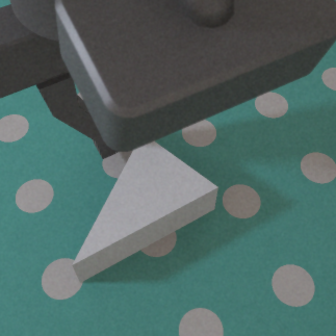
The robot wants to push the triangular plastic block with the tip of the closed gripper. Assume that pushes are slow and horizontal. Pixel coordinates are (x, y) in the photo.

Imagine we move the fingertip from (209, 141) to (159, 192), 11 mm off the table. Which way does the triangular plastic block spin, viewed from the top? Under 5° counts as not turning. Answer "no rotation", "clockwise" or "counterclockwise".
no rotation
